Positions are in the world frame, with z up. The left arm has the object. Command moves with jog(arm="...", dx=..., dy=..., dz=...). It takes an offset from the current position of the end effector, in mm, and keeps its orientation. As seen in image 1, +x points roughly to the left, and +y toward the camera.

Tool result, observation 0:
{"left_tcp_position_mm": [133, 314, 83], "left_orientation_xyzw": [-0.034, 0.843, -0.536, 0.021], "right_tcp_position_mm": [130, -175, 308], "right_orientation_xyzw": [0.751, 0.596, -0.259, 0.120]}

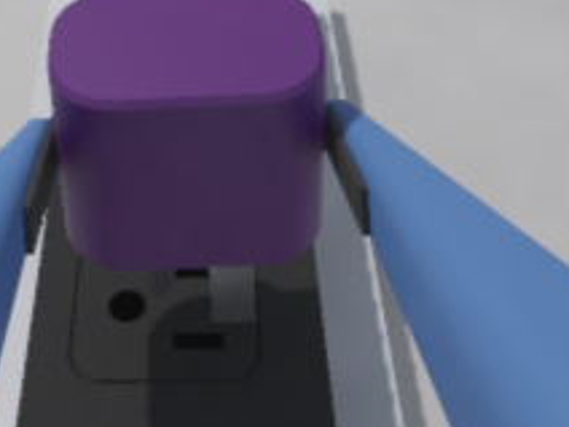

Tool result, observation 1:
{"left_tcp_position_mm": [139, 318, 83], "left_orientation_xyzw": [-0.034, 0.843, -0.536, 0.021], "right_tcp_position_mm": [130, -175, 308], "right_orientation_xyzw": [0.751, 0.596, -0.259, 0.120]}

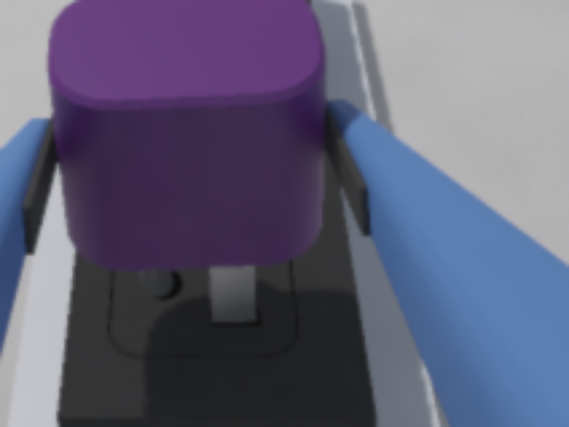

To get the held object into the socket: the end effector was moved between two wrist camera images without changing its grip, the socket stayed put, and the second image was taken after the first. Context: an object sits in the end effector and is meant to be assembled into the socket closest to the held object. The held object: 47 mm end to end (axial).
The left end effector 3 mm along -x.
jog(arm="left", dx=-3, dy=0, dz=0)
